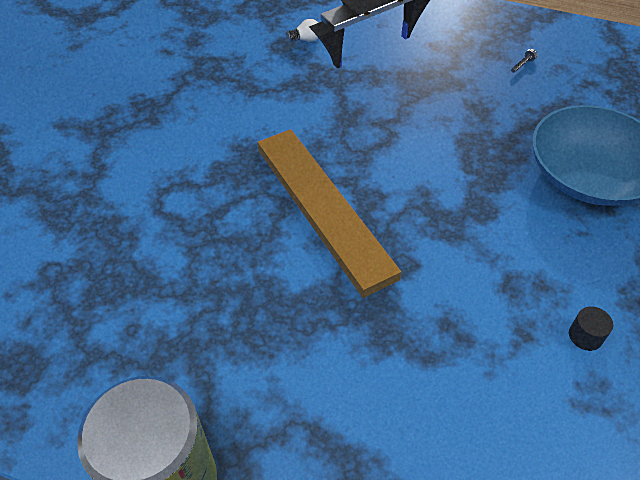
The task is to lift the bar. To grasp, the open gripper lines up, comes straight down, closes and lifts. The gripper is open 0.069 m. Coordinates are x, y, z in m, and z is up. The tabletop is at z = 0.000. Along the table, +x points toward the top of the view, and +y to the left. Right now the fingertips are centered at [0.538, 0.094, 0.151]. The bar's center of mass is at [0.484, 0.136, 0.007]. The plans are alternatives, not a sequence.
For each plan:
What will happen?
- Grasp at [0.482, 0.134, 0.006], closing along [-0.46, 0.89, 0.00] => It's held firmly, and lifts cleanly.
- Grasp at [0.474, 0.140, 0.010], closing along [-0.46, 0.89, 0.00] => It's held firmly, and lifts cleanly.
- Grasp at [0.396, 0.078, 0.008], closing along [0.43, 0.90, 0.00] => A finger hits the bar on the way in.
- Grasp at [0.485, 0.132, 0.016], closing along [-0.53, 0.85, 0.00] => The fingers miss it, and close on air.
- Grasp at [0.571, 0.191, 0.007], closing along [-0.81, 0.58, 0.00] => It slips out as the fingers close.
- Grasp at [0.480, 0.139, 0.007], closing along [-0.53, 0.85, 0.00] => It's held firmly, and lifts cleanly.
